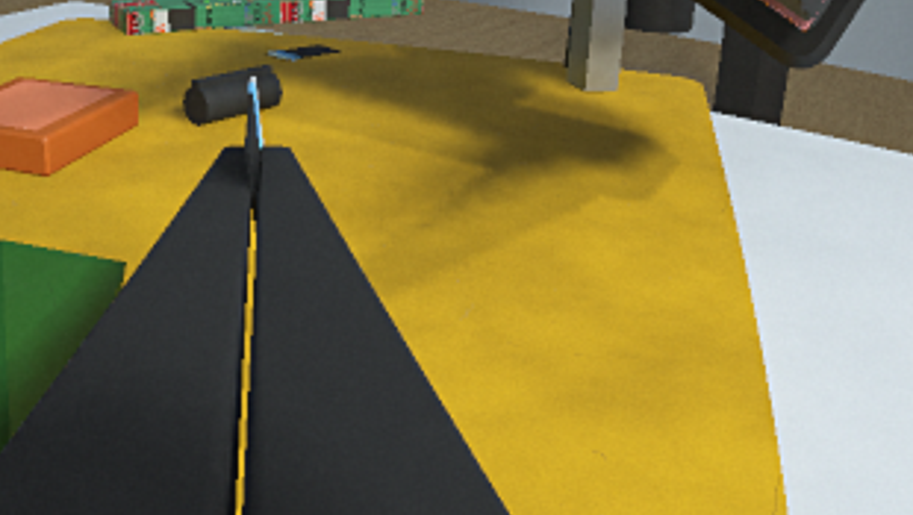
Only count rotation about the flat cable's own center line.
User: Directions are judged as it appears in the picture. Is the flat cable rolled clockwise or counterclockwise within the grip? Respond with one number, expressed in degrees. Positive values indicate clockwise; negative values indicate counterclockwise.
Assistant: -7
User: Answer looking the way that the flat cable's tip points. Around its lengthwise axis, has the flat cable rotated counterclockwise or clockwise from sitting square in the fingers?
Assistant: Counterclockwise
